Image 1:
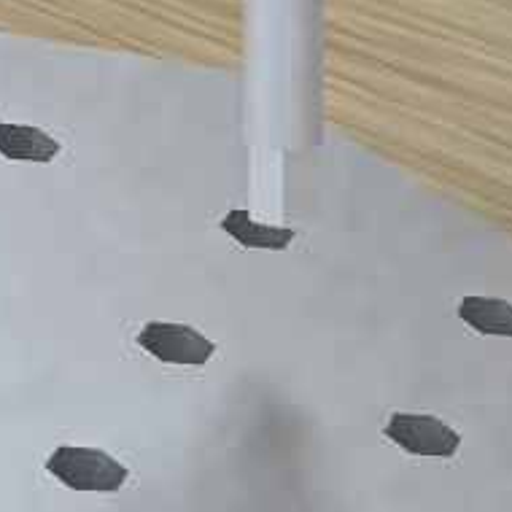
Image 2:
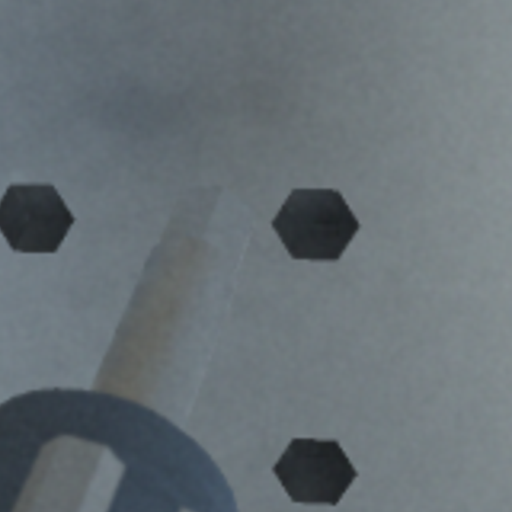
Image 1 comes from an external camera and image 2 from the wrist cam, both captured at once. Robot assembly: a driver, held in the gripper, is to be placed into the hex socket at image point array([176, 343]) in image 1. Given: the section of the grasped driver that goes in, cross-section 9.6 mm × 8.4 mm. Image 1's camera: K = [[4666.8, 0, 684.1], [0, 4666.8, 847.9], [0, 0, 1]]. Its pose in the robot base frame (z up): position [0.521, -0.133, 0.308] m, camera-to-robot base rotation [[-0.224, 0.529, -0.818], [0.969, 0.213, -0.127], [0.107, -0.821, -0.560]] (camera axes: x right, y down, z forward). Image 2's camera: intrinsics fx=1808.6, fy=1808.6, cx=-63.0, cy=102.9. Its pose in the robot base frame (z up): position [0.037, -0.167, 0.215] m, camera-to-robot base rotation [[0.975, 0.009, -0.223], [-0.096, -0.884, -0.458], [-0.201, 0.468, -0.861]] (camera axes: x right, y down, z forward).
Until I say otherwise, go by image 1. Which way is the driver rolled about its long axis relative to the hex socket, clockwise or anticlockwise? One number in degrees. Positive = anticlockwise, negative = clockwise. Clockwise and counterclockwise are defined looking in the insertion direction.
14

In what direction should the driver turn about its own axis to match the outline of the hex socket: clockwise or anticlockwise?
Clockwise

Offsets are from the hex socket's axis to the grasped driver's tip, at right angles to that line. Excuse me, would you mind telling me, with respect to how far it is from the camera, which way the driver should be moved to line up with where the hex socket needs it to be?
Nearer the camera

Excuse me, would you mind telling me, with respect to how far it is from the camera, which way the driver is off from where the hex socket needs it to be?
Too far from the camera

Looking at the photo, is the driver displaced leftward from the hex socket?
No

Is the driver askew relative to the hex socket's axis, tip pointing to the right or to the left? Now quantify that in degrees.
Right, 14°

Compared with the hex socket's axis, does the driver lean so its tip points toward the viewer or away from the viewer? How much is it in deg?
Toward, 14°

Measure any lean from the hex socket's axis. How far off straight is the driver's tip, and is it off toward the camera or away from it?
14°, toward the camera
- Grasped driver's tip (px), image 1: (284, 219)
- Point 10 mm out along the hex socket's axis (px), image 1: (193, 274)
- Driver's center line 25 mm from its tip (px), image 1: (283, 17)
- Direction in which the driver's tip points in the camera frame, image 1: [-0.03, 0.92, 0.38]
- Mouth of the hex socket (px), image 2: (315, 224)
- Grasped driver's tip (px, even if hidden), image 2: (216, 214)
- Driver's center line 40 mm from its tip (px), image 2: (107, 478)
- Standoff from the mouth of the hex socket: 15.8 mm
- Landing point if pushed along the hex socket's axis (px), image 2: (225, 164)
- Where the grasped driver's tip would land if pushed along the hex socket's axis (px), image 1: (256, 327)

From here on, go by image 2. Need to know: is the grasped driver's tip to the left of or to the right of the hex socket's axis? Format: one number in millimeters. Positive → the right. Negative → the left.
-11.0

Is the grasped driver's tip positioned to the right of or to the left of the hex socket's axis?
Left
